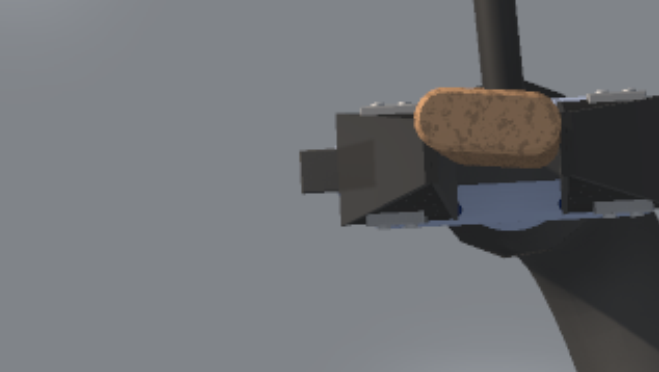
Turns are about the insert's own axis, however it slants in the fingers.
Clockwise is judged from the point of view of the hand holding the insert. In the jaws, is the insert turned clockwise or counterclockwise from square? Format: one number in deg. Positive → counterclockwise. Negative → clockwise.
6
